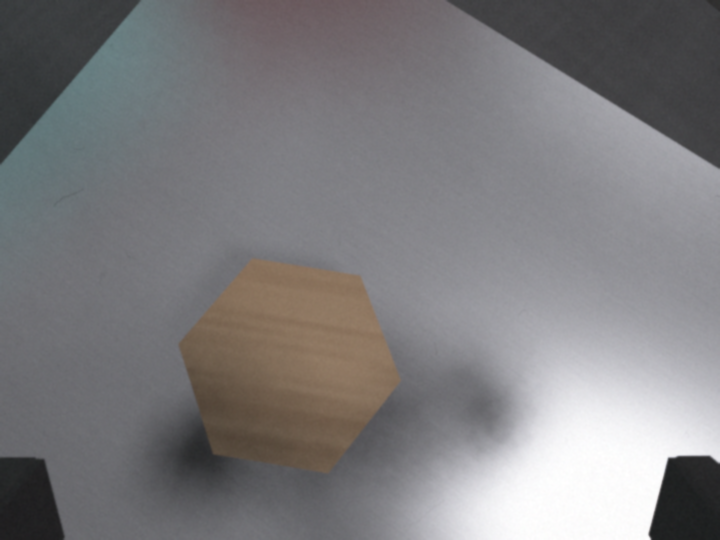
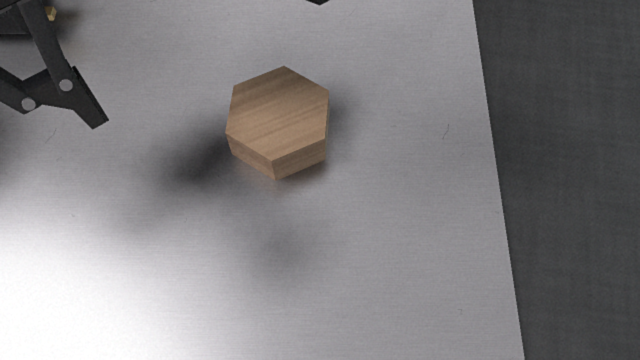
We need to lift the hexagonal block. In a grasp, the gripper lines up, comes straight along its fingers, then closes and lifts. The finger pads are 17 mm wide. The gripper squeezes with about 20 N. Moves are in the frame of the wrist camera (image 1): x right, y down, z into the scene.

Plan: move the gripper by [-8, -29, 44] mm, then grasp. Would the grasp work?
Yes.

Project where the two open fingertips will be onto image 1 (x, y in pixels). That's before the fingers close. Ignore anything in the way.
[125, 307] and [525, 307]
